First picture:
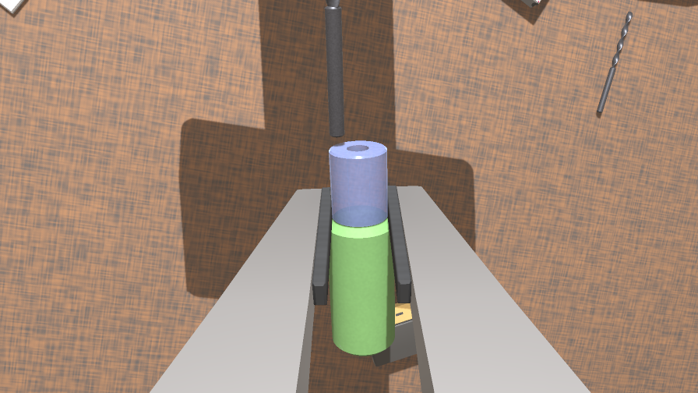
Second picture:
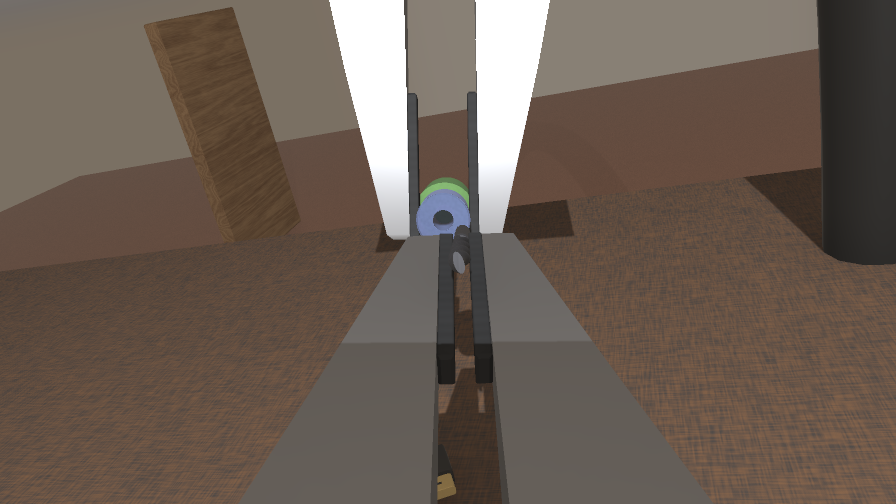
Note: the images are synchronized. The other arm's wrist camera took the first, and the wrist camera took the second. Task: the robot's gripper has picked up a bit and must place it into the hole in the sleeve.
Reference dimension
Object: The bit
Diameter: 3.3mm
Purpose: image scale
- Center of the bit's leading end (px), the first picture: (337, 135)
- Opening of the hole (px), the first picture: (357, 148)
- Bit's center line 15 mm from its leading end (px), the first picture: (334, 65)
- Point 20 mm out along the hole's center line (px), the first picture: (354, 51)
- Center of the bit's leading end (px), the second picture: (462, 231)
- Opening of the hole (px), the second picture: (443, 220)
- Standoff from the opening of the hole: 0.0023 m
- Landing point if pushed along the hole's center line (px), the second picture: (462, 230)
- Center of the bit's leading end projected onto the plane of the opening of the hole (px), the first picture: (337, 145)

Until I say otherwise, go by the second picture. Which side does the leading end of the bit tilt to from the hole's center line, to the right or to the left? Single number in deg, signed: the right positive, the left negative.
1

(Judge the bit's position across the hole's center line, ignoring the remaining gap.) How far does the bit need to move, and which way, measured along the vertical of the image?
2.4 mm toward the top

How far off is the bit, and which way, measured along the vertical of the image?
2.4 mm toward the bottom

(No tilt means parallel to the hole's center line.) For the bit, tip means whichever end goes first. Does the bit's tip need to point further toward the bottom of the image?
No

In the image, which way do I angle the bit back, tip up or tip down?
Tip up
